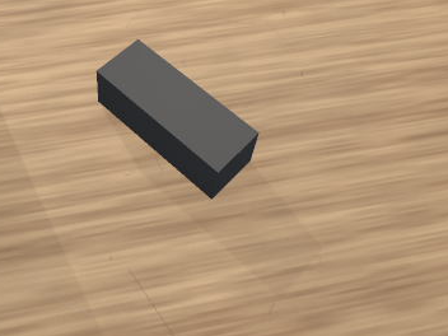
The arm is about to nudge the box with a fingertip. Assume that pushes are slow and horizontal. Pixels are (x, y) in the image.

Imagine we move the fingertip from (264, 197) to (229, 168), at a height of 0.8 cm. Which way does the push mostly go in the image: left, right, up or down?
left

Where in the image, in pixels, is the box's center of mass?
(173, 116)

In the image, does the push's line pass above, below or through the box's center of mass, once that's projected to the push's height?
Through it

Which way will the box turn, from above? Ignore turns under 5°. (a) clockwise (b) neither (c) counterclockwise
b
